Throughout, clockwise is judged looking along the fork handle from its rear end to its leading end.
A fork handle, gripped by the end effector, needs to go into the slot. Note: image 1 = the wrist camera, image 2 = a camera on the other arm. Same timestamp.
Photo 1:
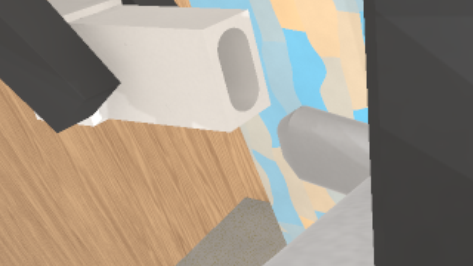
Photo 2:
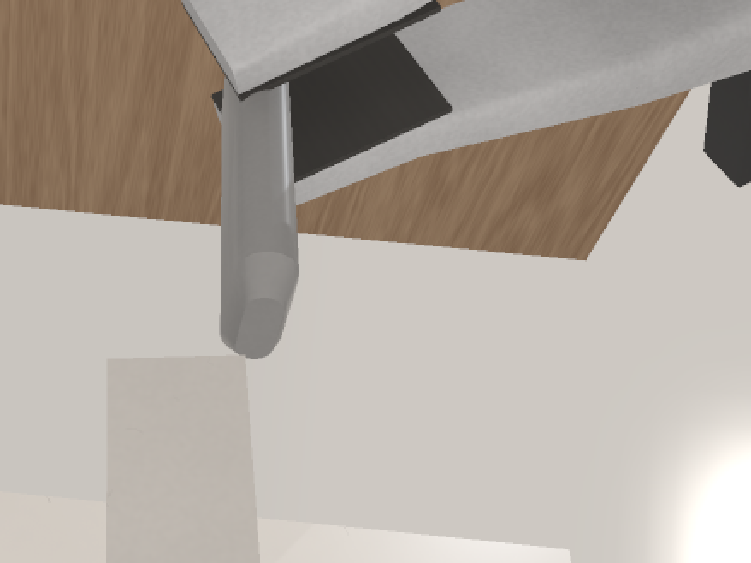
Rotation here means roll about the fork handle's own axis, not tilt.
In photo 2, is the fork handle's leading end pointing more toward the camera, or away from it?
Toward

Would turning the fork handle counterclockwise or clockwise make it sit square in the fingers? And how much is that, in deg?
Clockwise, 22 degrees

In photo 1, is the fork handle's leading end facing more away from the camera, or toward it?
Away
